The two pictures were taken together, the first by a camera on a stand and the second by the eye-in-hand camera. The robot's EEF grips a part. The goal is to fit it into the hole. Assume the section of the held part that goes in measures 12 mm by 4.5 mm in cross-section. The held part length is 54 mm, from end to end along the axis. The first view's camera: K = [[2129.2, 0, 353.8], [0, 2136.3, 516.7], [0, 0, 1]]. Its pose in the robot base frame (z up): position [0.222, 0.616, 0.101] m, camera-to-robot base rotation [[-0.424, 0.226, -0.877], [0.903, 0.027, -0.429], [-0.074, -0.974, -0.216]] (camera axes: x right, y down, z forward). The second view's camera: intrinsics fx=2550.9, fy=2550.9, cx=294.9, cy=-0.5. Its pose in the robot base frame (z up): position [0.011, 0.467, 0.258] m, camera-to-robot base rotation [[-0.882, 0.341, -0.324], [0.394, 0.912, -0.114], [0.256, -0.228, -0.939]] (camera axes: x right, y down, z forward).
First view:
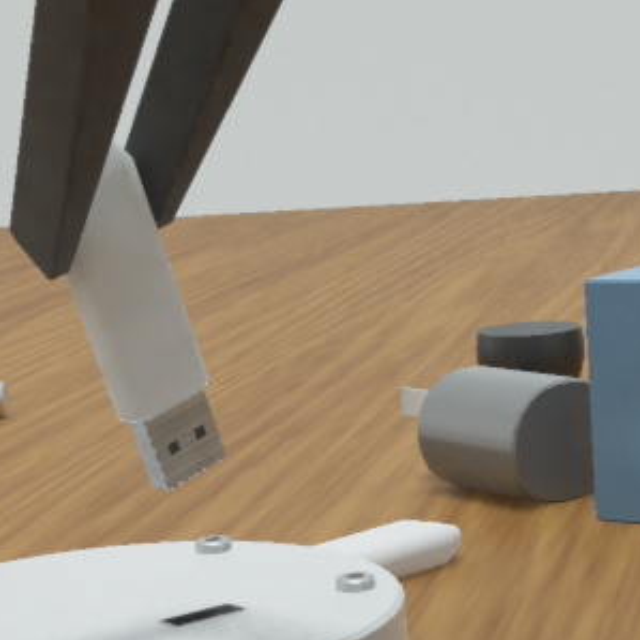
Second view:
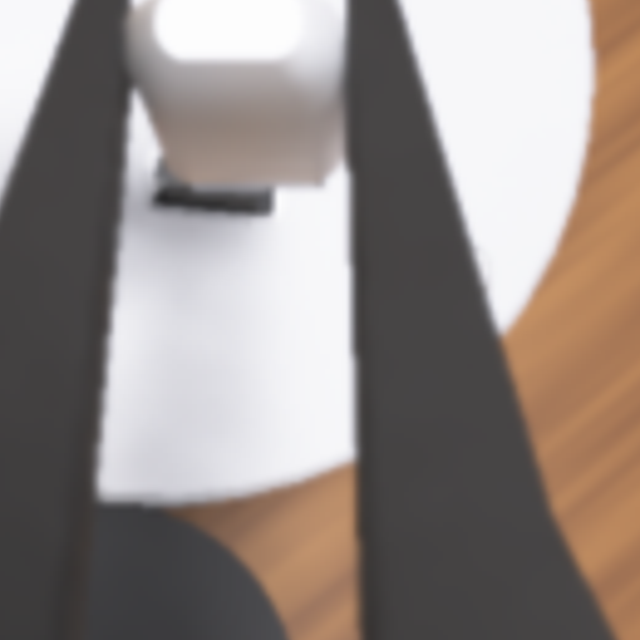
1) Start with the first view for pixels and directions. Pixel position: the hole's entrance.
[202, 615]

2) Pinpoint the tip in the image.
[190, 472]

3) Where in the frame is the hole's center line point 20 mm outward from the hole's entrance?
[191, 489]

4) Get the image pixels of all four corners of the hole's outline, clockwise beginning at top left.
[160, 621], [227, 604], [244, 609], [177, 626]

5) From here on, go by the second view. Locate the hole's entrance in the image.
[214, 186]

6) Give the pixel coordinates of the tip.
[259, 166]

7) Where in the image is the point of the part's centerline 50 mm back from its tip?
[232, 35]

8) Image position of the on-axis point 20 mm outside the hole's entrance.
[264, 151]

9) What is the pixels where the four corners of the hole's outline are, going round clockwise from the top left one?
[155, 154], [277, 169], [273, 218], [150, 204]

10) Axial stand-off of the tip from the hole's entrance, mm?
23 mm

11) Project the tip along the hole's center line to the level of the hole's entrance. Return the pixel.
[202, 205]

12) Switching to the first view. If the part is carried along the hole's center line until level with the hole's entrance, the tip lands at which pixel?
[203, 618]

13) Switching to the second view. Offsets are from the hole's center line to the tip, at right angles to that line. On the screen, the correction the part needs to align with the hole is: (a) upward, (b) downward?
(a) upward

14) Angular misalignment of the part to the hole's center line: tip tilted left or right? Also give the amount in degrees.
right, 16°

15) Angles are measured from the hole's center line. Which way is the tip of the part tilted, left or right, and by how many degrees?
Right, 16 degrees

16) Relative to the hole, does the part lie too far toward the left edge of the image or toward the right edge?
It lies too far toward the left edge.
